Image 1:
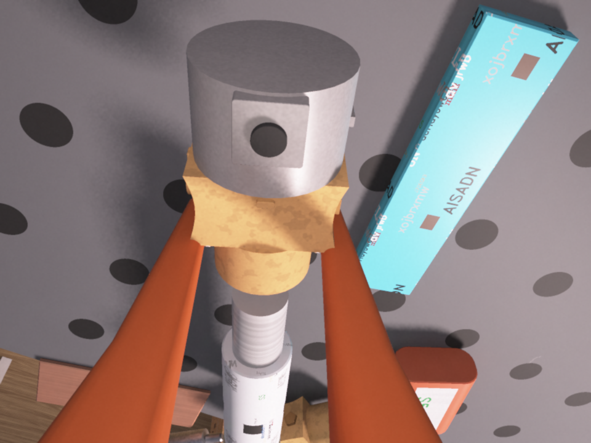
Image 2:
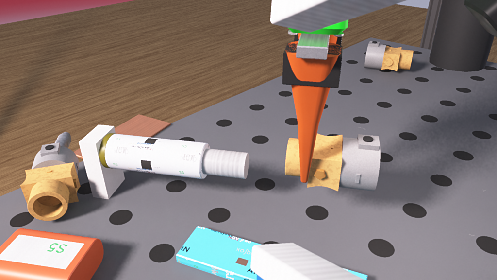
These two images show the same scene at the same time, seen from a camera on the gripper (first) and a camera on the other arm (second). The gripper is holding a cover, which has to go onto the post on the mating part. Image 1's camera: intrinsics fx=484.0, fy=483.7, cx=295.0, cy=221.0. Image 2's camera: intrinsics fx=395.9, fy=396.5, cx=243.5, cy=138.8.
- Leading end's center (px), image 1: [262, 258]
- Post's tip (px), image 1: [260, 293]
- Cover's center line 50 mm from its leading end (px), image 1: [272, 86]
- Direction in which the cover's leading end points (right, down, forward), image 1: [-0.09, 0.74, 0.67]
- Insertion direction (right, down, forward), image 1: [-0.09, 0.74, 0.67]
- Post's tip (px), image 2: [246, 165]
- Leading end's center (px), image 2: [287, 156]
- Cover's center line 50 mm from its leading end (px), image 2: [364, 164]
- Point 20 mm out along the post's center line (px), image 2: [274, 169]
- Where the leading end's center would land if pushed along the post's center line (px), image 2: [246, 152]
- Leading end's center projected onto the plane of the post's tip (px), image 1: [258, 322]
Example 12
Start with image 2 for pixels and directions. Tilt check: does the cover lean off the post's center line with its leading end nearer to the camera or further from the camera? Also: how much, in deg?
0°
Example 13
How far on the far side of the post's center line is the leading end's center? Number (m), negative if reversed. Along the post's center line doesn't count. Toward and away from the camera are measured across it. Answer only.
-0.0064
